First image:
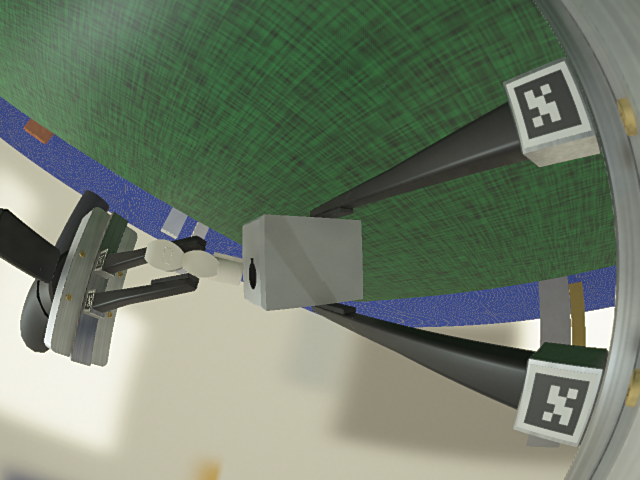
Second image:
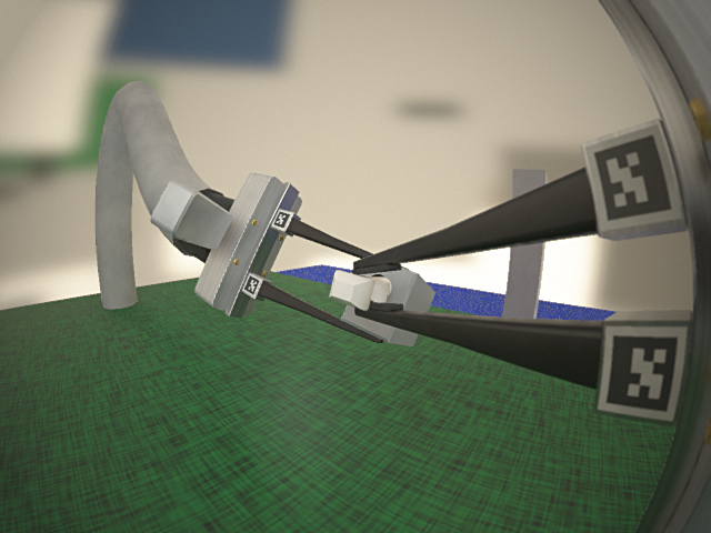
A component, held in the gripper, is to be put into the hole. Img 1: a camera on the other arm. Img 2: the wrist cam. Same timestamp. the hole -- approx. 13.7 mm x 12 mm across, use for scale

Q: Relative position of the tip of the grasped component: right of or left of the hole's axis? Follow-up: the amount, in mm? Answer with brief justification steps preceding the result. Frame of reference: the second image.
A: Leading end at [382, 287], hole at [376, 285]
Gap along the axis ≈ 4.0 mm
Pushed straight in, it lands at [384, 289]
Its miss has a component of 7.9 px right
Scale that way ≈ 1.82 px/mm
Offset = 7.9 / 1.82 = 4.3 mm
Answer: right, 4.3 mm
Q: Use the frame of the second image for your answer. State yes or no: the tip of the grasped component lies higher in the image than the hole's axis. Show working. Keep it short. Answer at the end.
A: Leading end at [382, 287], hole at [376, 285]
Gap along the axis ≈ 4.0 mm
Pushed straight in, it lands at [384, 289]
Its miss has a component of 4.9 px down in the image
Scale that way ≈ 1.86 px/mm
Offset = 4.9 / 1.86 = 2.6 mm
Answer: no
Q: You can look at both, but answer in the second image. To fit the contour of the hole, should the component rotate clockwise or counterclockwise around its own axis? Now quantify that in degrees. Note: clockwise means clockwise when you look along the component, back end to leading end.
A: clockwise, 5°
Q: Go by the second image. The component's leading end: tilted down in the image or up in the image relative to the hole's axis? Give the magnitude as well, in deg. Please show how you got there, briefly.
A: Leading end at [382, 287]
30 mm back along its center line: [357, 289]
If it were straight, that would be at [356, 271]
The difference has a component of 17.6 px down in the image
At about 2.33 px/mm, that's 17.6 / 2.33 = 7.6 mm
Its back end leans asin(7.6 / 30) = 15° that way, so its leading end points up in the image
Answer: up, 15°
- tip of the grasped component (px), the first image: [240, 274]
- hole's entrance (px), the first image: [252, 275]
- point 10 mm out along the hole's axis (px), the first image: [230, 276]
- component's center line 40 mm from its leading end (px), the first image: [153, 253]
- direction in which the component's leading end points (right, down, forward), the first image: [0.89, 0.24, 0.40]
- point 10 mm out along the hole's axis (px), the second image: [369, 280]
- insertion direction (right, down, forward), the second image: [0.42, 0.29, 0.86]
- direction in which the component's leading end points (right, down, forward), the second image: [0.42, 0.04, 0.90]
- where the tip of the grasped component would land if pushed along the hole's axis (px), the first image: [249, 274]
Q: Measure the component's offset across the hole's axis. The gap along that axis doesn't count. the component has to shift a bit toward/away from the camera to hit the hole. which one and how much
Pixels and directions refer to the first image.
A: toward, 5.0 mm
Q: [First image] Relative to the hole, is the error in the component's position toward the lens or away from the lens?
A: Away from the lens
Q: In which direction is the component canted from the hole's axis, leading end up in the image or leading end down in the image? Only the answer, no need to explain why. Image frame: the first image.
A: down
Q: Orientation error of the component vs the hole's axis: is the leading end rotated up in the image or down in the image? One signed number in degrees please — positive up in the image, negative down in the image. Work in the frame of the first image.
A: -14
